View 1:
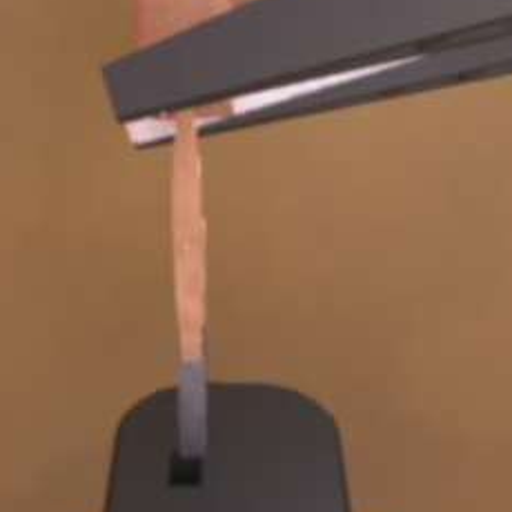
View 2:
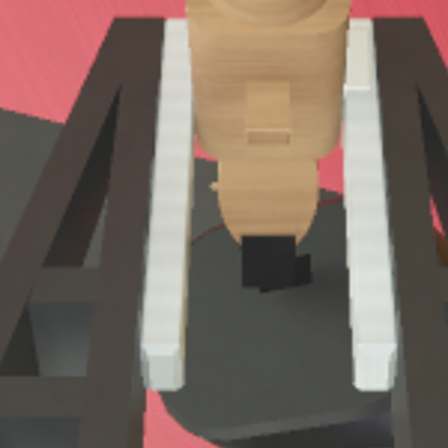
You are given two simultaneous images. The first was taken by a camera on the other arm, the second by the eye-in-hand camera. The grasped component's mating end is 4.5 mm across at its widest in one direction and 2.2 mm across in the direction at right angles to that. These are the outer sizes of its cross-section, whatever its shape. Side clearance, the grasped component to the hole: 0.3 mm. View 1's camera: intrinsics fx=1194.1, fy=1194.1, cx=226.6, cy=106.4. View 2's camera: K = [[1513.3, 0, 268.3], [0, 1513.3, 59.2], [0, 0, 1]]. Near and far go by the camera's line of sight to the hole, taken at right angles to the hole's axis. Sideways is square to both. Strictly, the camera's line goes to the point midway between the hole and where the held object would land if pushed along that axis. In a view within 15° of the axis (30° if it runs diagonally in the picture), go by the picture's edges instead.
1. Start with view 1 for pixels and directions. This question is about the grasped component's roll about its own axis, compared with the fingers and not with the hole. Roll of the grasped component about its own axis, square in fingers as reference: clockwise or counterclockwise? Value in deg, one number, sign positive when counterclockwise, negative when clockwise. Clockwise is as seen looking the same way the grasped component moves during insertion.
0
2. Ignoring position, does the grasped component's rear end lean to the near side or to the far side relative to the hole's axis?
Far side
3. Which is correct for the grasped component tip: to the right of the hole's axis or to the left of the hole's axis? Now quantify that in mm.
1 mm right
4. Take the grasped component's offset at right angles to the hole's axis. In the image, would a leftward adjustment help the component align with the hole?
Yes
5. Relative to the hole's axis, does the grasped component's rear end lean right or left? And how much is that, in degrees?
1 degree left
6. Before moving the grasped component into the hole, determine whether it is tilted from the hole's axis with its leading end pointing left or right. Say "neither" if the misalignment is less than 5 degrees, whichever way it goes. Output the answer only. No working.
neither
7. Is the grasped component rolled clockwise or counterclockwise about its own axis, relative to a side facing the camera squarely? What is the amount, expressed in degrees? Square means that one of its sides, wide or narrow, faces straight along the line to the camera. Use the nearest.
2 degrees clockwise
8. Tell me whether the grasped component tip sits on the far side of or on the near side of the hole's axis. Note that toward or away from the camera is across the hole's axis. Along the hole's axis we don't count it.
Near side
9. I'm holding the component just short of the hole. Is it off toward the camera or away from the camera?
It's off toward the camera.
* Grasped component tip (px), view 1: (194, 454)
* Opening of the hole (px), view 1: (185, 467)
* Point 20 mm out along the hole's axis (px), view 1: (183, 259)
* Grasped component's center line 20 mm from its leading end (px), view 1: (188, 220)
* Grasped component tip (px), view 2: (268, 277)
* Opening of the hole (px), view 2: (285, 273)
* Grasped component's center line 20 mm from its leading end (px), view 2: (268, 171)
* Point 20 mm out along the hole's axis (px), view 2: (171, 189)
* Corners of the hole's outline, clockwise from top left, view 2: (259, 263), (311, 253), (311, 283), (259, 293)
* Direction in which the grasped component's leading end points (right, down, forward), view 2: [0.00, 0.53, 0.85]
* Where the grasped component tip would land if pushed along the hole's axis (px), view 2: (277, 284)
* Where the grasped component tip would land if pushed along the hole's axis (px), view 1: (194, 472)
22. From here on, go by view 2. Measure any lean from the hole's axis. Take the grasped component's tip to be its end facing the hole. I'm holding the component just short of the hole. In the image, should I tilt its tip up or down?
Up
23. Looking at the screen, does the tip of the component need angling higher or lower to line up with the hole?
Higher
